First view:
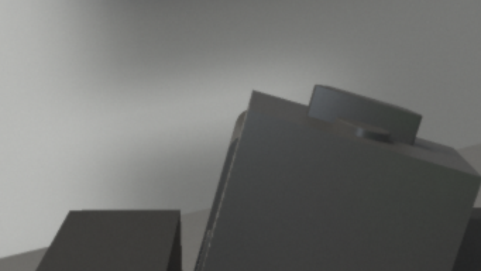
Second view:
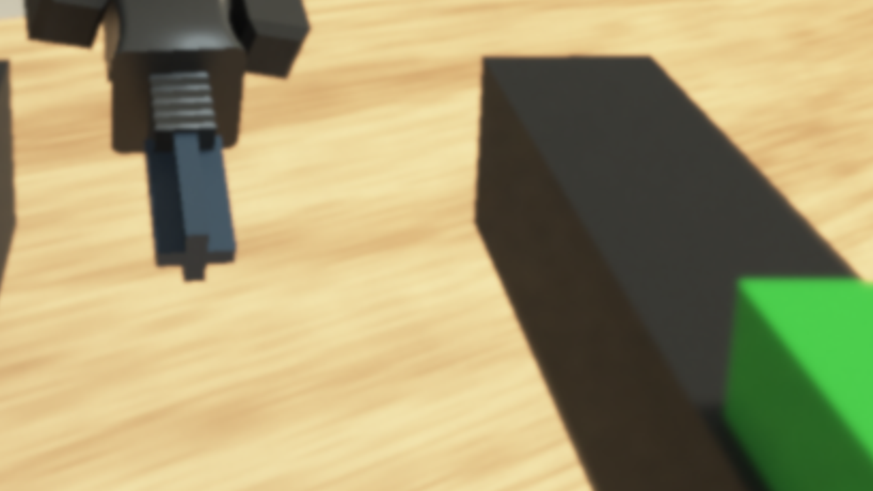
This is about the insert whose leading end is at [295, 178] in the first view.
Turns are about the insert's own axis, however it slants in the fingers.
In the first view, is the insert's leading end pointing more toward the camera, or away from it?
away
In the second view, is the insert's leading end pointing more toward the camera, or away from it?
toward
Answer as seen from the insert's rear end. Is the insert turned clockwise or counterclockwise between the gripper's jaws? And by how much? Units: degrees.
clockwise, 16.5°
